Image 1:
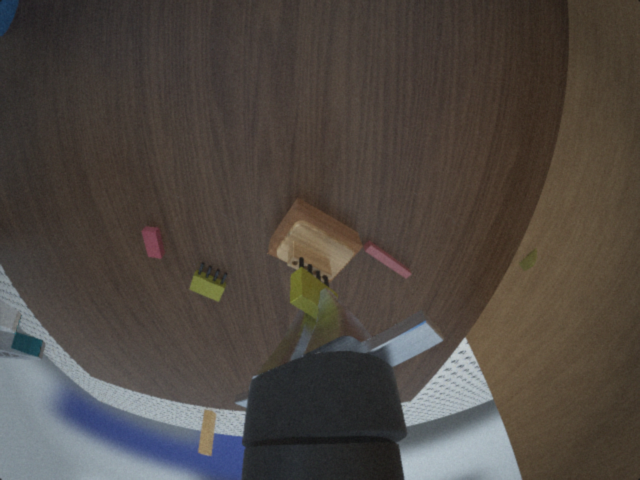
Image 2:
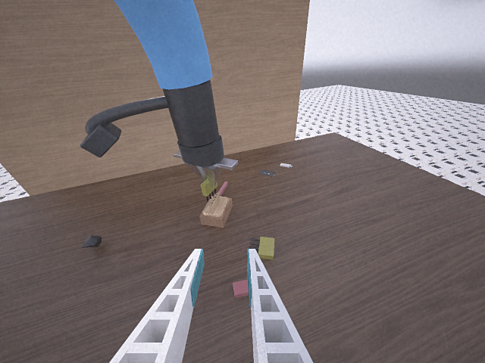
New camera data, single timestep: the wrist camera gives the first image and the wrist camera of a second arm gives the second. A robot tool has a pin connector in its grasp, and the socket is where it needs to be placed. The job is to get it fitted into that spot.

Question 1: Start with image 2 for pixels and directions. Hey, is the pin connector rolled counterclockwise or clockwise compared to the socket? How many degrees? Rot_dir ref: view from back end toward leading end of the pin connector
Clockwise, 13.6°

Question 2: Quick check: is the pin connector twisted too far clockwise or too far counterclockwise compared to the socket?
clockwise

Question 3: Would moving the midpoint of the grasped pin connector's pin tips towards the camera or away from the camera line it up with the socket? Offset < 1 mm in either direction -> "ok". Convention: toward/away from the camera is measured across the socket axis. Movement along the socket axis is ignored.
Towards

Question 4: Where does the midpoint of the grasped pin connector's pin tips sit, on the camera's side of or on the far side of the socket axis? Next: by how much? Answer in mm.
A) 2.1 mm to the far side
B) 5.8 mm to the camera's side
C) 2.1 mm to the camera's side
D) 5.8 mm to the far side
A

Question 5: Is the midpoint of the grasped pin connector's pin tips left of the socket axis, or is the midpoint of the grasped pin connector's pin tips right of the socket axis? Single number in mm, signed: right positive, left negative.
-3.6

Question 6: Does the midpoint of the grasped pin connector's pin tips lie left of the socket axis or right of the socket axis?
Left

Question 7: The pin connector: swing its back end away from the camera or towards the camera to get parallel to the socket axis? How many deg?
0.0°
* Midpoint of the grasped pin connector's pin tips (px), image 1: [313, 268]
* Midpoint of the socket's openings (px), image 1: [310, 270]
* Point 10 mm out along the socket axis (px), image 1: [310, 280]
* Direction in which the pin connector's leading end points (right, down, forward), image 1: [-0.06, -0.56, 0.83]
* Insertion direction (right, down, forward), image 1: [-0.06, -0.56, 0.83]
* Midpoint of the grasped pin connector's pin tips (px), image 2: [211, 197]
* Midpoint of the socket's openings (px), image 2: [214, 198]
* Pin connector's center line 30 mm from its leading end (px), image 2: [209, 183]
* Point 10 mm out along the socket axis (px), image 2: [213, 194]
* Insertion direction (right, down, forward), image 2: [0.07, 0.82, 0.56]
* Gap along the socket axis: 2.1 mm
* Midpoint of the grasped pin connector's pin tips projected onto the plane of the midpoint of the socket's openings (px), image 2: [212, 198]
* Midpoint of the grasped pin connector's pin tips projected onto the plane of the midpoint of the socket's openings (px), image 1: [313, 266]
